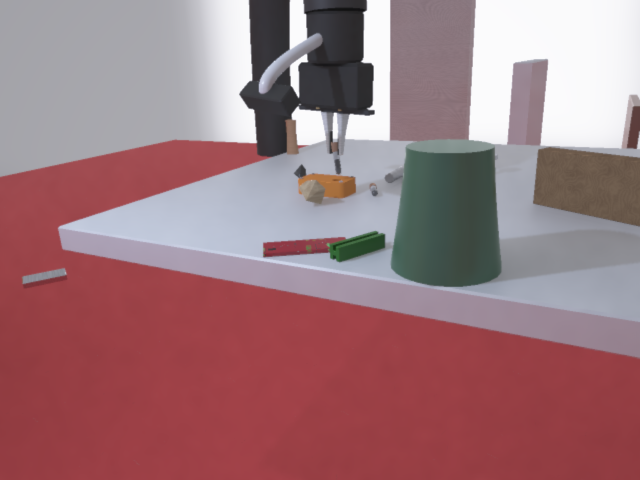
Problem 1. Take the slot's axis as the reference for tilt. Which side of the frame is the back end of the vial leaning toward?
Left

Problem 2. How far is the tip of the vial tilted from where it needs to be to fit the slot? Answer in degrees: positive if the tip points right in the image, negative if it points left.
+6°

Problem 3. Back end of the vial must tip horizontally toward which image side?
Right

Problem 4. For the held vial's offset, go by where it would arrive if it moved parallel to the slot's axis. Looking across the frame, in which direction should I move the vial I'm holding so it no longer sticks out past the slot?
To the left.

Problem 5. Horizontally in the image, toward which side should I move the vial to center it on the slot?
The left.
